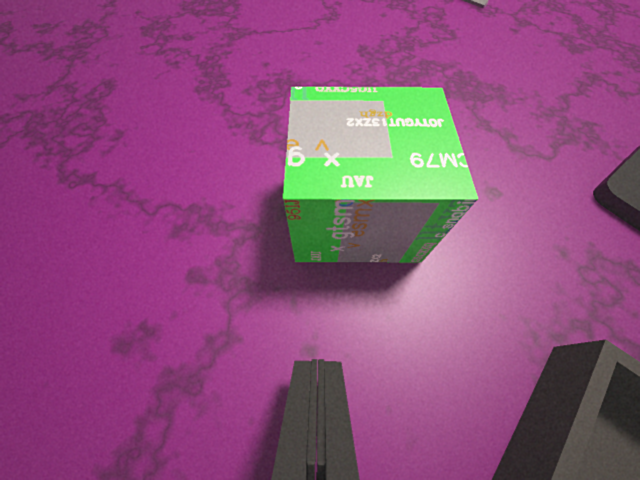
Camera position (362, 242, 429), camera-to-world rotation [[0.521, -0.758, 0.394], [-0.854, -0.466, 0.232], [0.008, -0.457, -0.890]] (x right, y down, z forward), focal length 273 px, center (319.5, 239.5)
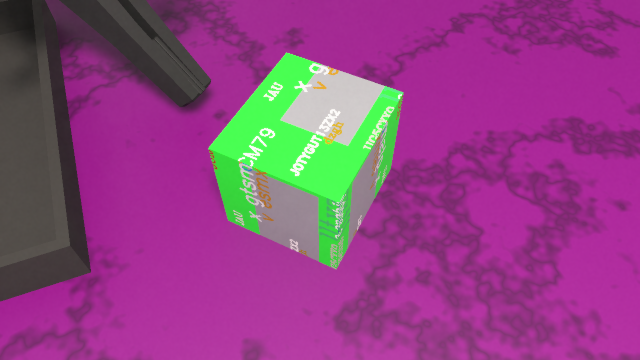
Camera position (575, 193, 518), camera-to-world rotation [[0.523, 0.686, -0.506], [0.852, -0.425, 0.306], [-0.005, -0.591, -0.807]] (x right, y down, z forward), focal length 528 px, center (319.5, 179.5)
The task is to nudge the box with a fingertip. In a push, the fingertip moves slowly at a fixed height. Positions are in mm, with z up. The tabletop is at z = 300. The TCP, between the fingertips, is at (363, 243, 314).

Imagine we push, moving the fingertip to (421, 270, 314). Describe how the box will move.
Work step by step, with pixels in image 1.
The push goes from (317, 375) to (333, 228).
In image 1, it goes mostly up.
The center of mass is at (362, 182). Projected to the push's height, it's at (358, 198).
The push's line passes left of the center of mass.
Pushing up, left of the center of mass, turns it clockwise.
Answer: It slides, and turns clockwise by about 10° (seen from above).

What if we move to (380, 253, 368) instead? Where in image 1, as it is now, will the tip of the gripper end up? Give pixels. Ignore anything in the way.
(321, 278)

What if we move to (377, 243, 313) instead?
(335, 343)

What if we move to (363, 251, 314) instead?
(299, 362)

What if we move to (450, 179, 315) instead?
(542, 273)

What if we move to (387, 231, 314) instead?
(374, 337)
